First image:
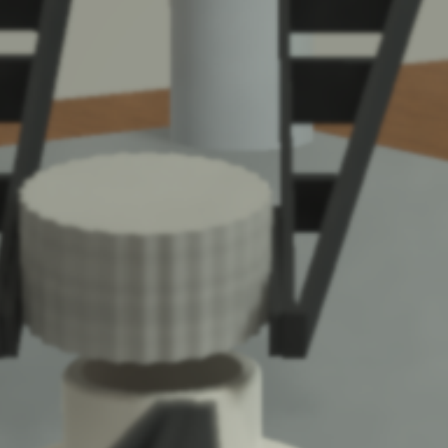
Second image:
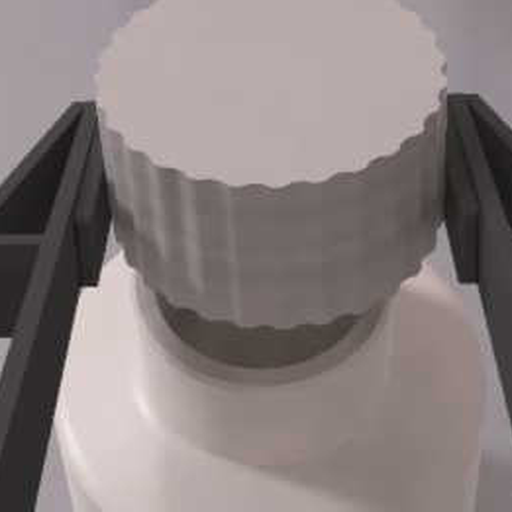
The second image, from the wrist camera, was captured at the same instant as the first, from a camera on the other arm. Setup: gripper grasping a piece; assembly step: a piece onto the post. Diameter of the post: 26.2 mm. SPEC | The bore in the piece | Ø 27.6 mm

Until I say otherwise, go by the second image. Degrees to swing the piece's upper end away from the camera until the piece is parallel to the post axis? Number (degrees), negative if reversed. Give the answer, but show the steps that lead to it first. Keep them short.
Leading end at (276, 204)
10 mm back along its center line: (271, 125)
If it were straight, that would be at (273, 135)
The difference has a component of 10.2 px farther from the camera
At about 7.96 px/mm, that's 10.2 / 7.96 = 1.3 mm
Its upper end leans asin(1.3 / 10) = 7° that way, so its leading end points closer to the camera
=> -7
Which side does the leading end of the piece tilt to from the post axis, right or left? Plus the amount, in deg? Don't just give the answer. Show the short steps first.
Leading end at (276, 204)
10 mm back along its center line: (271, 125)
If it were straight, that would be at (273, 135)
The difference has a component of 1.2 px left
At about 10.77 px/mm, that's 1.2 / 10.77 = 0.1 mm
Its upper end leans asin(0.1 / 10) = 1° that way, so its leading end points right
=> Right, 1°
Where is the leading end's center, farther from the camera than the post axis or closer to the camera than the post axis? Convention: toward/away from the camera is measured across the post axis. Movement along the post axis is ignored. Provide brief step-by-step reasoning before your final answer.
The second image: leading end at (276, 204), post at (260, 275)
The first image: leading end at (146, 313), post at (161, 368)
Let g be the gap along the axis, d the offset away from the second image's camera, and s the offset to the right in the second image
s ≈ 1.8 mm
In the second image it looks 6.7 mm out along the axis: 0.6 g + 0.8 d - 0.01 s = 6.7
In the first image it looks 7.2 mm out along the axis: 0.96 g - 0.29 d + 0.01 s = 7.2
Solving: g = 8.2 mm, d = 2.3 mm
=> Farther
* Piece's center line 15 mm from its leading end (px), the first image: (146, 204)
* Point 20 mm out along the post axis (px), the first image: (160, 220)
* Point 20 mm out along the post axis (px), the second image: (253, 141)
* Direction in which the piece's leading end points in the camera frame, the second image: [0.09, 0.84, 0.54]
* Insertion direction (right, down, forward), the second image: [0.08, 0.76, 0.64]
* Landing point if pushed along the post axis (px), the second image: (278, 257)
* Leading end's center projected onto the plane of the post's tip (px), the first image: (147, 373)
